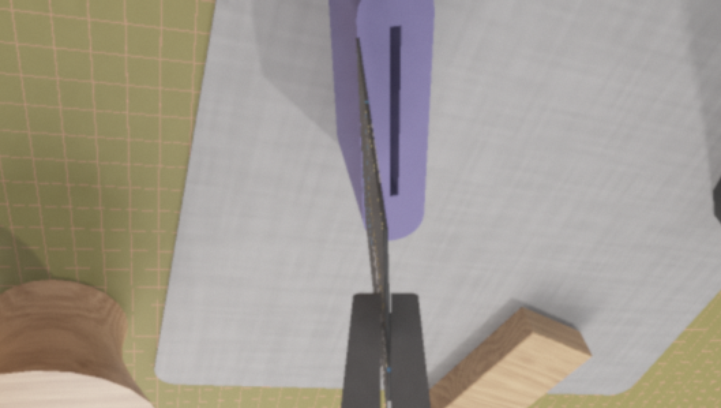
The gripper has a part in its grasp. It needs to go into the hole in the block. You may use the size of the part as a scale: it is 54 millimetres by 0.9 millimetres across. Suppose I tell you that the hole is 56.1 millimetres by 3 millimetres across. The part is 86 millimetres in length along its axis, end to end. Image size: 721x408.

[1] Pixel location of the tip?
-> (362, 134)
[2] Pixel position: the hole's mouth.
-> (394, 119)
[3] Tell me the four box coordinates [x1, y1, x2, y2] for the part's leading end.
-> [356, 42, 367, 212]
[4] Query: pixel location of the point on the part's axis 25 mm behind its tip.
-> (368, 180)
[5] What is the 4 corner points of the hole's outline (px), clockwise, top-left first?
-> (390, 26), (401, 25), (398, 195), (389, 196)
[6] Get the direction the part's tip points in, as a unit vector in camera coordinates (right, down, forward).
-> [-0.08, -0.67, 0.74]
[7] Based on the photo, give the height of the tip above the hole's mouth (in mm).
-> 6.9
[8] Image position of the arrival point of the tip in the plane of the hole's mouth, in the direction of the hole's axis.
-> (357, 120)
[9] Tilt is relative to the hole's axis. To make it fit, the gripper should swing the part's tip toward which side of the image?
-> Left
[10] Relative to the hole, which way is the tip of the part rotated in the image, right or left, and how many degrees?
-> Right, 5 degrees
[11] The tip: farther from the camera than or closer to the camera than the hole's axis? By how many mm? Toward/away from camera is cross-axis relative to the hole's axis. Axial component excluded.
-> 4.5 mm closer
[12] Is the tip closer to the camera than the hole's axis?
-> yes
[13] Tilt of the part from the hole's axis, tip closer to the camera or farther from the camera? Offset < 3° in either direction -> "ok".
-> farther
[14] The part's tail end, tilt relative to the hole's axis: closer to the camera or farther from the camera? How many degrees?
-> 10° closer
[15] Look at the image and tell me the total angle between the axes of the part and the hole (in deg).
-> 11
